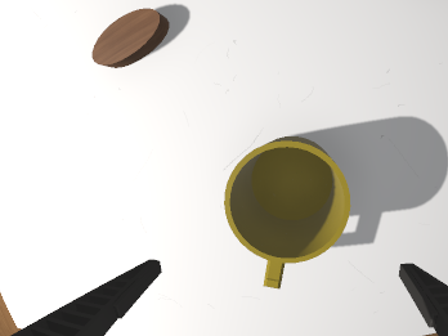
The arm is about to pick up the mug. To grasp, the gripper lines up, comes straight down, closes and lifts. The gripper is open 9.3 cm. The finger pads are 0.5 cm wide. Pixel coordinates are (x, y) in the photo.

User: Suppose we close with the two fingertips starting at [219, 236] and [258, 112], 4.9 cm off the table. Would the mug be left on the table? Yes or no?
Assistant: Yes
